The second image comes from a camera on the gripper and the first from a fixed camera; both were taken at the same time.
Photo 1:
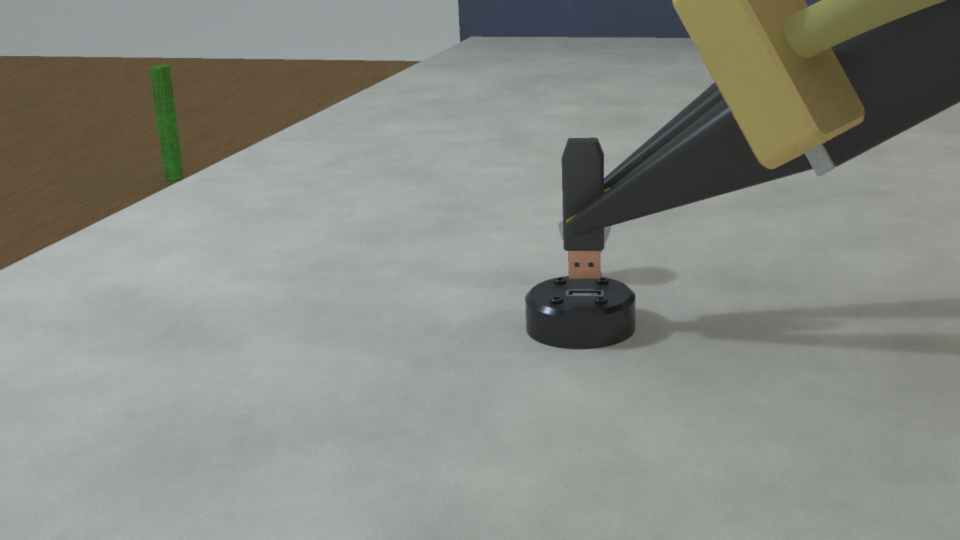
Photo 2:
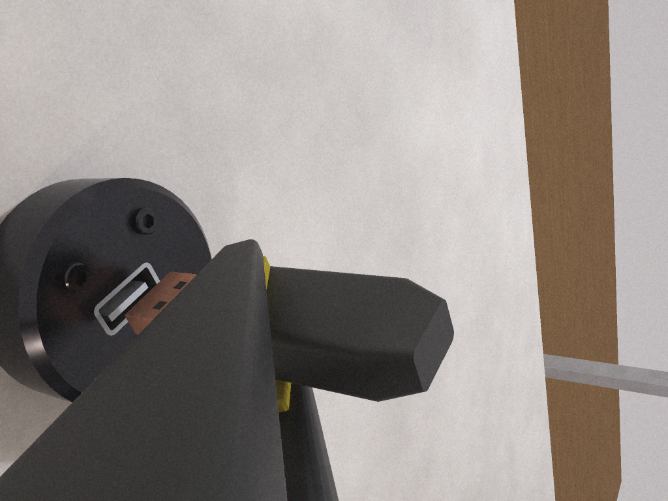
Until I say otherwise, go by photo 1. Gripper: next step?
It's lined up and straight, so guide it straight in.
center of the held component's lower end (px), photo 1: [584, 277]
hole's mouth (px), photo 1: [584, 292]
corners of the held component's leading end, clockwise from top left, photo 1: [569, 275], [600, 275], [600, 279], [568, 279]
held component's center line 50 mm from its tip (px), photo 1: [582, 149]
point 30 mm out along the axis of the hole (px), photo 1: [583, 217]
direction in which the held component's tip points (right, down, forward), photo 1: [0.04, 0.94, 0.33]
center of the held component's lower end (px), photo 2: [153, 301]
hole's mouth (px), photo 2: [129, 298]
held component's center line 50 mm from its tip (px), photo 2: [411, 340]
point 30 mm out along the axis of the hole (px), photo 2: [255, 317]
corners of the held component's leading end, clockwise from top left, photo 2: [123, 315], [170, 270], [180, 290], [135, 334]
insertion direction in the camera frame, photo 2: [-0.83, -0.05, 0.55]
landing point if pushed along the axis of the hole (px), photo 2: [129, 298]
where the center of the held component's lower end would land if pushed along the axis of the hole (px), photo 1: [584, 292]
